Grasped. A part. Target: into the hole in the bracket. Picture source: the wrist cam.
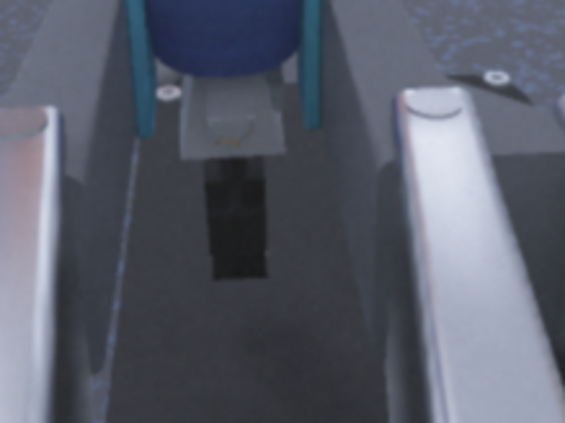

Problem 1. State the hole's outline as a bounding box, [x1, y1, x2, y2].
[212, 243, 268, 280]
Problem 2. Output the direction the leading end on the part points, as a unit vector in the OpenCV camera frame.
[0.03, 0.81, 0.59]
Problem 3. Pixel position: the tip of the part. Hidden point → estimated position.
[237, 232]
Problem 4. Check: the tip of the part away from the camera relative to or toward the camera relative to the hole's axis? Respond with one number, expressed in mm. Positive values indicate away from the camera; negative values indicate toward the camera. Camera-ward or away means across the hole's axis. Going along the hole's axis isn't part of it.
-10.2
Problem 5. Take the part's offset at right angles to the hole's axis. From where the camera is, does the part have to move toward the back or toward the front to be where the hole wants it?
back
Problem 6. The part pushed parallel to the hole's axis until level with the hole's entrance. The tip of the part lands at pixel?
[240, 301]
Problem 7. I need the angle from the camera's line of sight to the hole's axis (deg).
53 deg
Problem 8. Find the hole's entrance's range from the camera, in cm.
16.9 cm
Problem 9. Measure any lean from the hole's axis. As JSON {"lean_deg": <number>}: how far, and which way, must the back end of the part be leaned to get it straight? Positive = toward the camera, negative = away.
{"lean_deg": -11}
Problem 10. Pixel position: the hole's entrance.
[239, 261]
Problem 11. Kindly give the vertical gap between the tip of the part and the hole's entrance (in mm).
13.1 mm
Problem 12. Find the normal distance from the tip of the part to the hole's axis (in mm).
10.2 mm
